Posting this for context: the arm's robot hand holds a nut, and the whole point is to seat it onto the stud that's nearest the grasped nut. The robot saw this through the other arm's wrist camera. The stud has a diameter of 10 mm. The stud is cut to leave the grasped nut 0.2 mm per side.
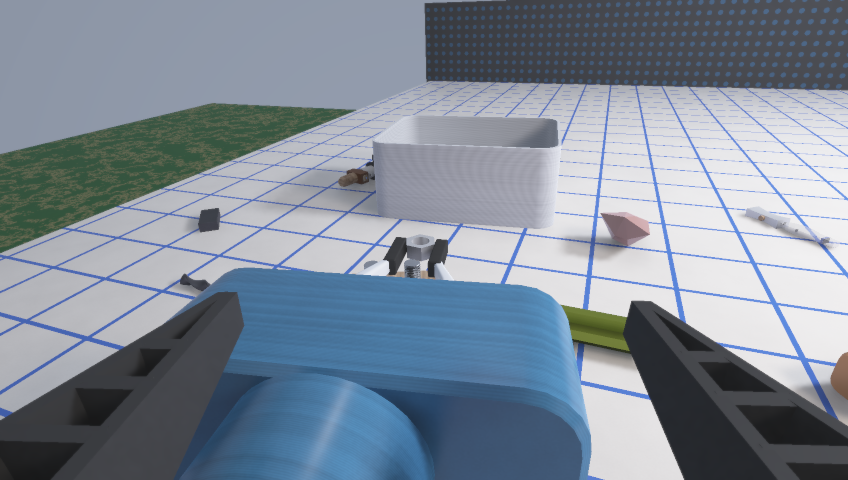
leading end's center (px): (421, 254)
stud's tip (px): (412, 262)
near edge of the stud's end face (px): (412, 266)
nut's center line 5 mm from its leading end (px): (420, 246)
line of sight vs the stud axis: 61 deg
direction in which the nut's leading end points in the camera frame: [0.03, 0.90, 0.43]
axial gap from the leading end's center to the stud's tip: 0.8 cm
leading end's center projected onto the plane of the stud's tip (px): (421, 266)
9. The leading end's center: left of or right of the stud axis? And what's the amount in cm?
right, 0.5 cm
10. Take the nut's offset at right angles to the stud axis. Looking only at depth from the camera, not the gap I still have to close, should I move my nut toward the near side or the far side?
Toward the far side.
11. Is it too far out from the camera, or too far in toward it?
Too far in toward the camera, 5 mm.
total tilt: 0 deg
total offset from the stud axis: 0.7 cm
